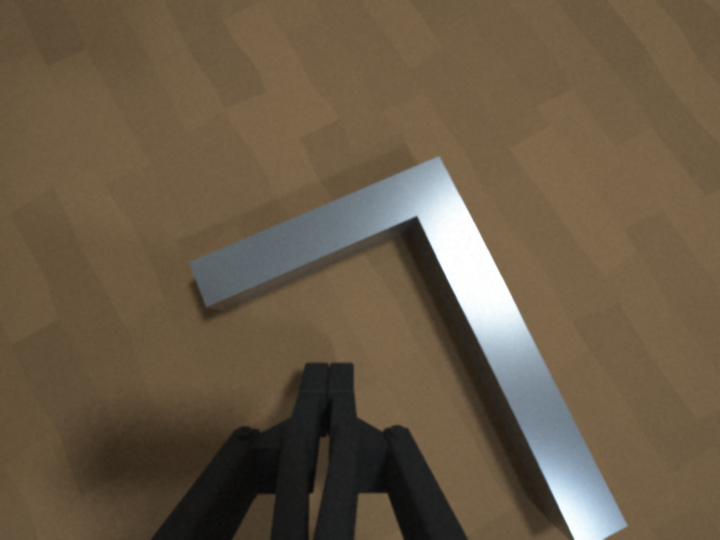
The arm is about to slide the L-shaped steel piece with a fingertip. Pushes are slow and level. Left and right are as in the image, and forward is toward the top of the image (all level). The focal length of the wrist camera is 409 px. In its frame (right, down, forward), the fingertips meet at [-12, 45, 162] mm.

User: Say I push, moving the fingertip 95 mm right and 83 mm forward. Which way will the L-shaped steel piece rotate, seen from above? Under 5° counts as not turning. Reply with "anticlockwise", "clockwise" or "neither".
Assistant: neither
